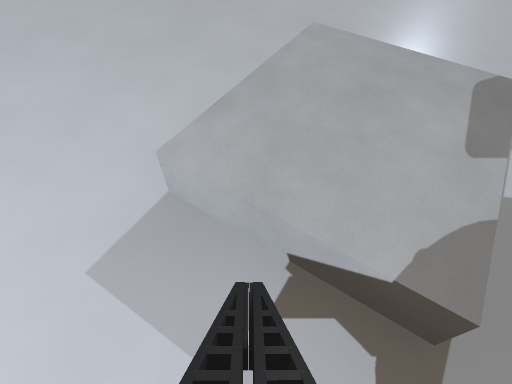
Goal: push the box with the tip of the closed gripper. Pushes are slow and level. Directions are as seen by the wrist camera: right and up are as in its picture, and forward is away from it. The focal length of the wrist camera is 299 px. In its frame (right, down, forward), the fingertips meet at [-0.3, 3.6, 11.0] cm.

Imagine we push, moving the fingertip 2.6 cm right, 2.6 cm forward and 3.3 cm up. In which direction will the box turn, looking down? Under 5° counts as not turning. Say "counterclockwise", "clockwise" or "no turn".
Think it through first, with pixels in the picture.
The push goes from [248, 290] to [307, 199].
In the picture, it goes mostly up.
The center of mass is at [354, 132]. Projected to the push's height, it's at [358, 122].
The push's line passes through the center of mass.
Pushing up, through the center of mass, slides it with almost no turn.
Answer: no turn
